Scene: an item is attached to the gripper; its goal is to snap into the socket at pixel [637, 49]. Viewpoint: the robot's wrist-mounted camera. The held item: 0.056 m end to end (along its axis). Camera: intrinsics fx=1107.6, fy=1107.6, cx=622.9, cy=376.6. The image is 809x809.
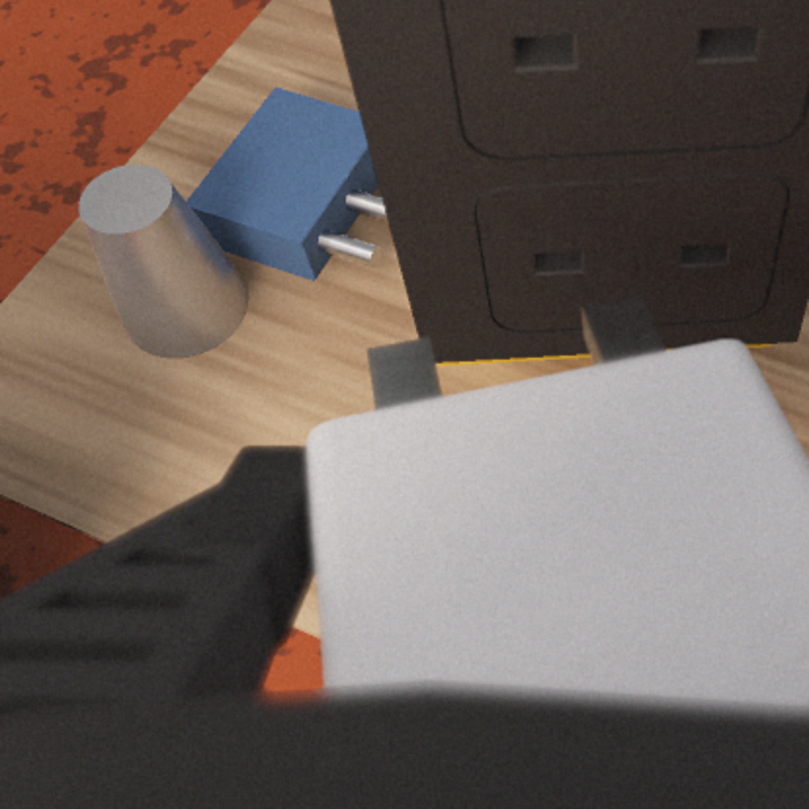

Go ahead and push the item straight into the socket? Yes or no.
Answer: No. Swing the item's rear end 11.0 degrees left and 16.7 degrees away from the camera, pivoting on its leading end. Move the item 16.5 mm right and 2.9 mm towards the camera. Then guide it straight in.
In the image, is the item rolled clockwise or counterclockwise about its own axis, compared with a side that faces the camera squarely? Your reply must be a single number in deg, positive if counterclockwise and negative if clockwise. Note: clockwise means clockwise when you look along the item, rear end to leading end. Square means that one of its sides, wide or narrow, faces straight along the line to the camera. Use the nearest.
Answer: -6.7
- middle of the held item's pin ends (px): (507, 333)
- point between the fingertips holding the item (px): (576, 490)
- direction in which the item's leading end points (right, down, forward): [-0.26, -0.63, 0.73]
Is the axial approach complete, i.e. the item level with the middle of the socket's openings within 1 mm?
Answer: no
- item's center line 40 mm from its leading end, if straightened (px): (517, 726)
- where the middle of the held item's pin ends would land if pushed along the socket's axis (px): (501, 76)
